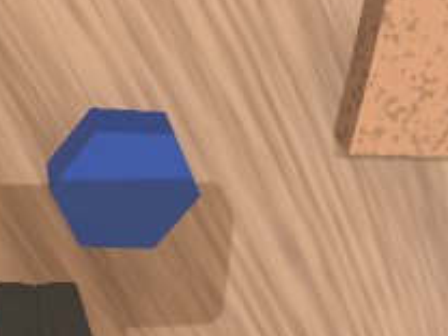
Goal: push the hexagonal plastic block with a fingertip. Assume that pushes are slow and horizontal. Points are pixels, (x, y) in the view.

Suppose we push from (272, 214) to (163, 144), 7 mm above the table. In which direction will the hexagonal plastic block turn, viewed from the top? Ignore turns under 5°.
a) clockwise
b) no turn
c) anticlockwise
c
